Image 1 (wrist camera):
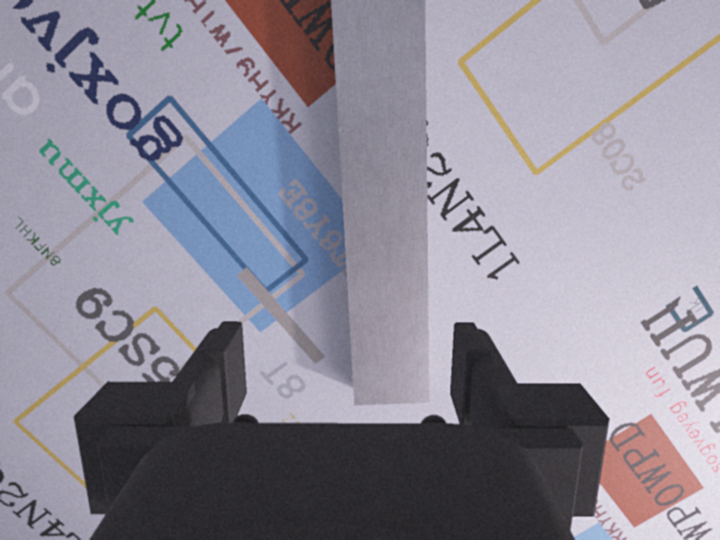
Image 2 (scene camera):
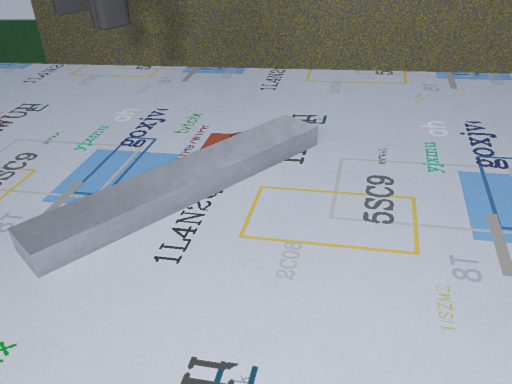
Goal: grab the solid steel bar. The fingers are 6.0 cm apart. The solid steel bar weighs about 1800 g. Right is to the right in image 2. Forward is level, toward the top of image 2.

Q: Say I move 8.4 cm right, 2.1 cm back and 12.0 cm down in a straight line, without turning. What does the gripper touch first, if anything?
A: Nothing
